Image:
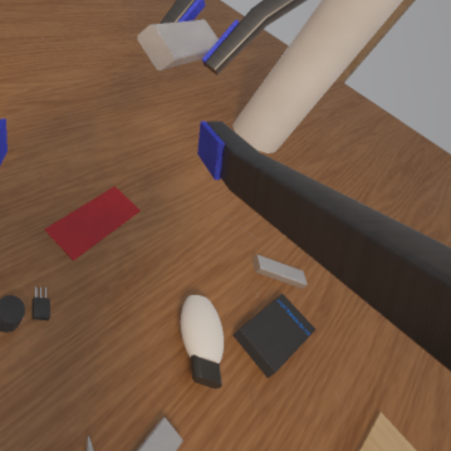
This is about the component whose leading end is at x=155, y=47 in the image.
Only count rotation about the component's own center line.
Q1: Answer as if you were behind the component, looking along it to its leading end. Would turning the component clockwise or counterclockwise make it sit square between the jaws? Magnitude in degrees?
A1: clockwise, 18.3°

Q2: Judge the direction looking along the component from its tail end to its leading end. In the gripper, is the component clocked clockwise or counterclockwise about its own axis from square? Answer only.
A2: counterclockwise

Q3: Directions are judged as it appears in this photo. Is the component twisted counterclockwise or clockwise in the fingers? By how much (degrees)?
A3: clockwise, 18.3°

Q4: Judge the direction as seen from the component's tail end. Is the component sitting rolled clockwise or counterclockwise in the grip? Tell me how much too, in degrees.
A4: counterclockwise, 18.3°
